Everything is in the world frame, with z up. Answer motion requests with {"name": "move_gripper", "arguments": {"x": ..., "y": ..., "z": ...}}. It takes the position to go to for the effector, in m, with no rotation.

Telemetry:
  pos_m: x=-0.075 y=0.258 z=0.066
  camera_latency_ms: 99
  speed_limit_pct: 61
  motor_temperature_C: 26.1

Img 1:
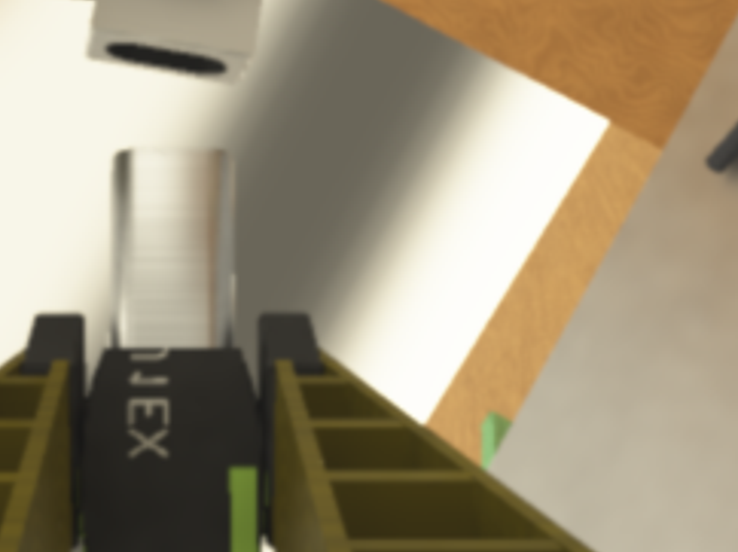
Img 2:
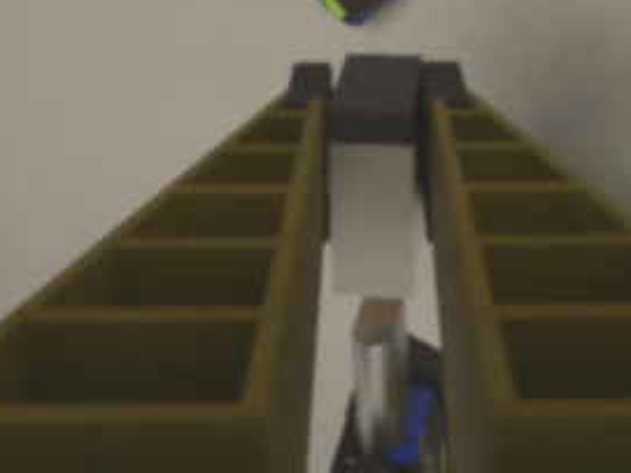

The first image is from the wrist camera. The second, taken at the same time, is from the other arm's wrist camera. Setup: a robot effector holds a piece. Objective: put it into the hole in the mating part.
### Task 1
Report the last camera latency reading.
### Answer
99 ms
